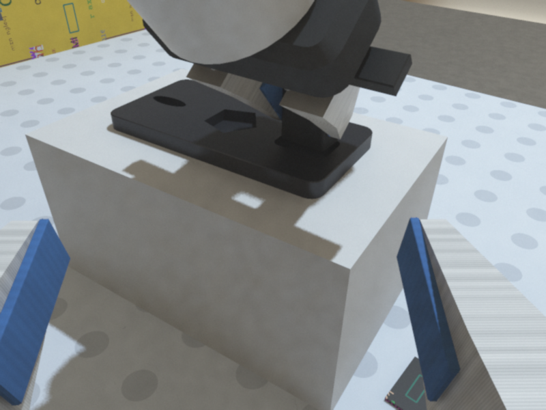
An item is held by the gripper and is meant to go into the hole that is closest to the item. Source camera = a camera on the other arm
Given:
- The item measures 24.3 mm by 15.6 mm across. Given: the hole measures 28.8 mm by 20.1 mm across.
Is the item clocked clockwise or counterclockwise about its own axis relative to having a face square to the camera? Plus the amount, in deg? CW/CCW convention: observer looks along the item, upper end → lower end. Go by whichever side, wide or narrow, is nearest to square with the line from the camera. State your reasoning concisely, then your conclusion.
Across its lower end, its midline runs from (288, 131) to (331, 145)
Square to the camera, that would run from (284, 137) to (334, 139)
So it's rolled about 30° clockwise
Answer: clockwise, 30°

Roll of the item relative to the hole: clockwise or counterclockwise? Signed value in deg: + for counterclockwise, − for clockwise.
-3

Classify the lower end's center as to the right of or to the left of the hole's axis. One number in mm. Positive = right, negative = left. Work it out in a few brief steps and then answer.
Lower end at (309, 138), hole at (307, 142)
Gap along the axis ≈ 1.3 mm
Pushed straight in, it lands at (309, 140)
Its miss has a component of 2.1 px right
Scale that way ≈ 2.05 px/mm
Offset = 2.1 / 2.05 = 1.0 mm
Answer: 1.0
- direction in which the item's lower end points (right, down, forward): [-0.01, 0.81, 0.58]
